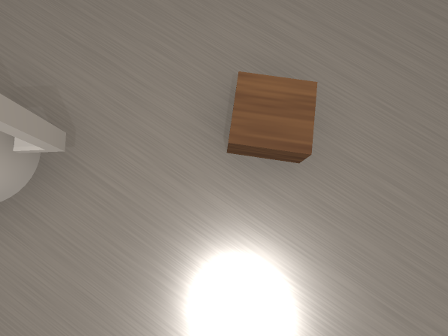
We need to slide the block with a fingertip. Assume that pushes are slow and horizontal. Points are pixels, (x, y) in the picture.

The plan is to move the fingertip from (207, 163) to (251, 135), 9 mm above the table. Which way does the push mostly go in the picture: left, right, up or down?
right

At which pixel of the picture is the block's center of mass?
(270, 119)

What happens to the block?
It slides along with almost no turn.
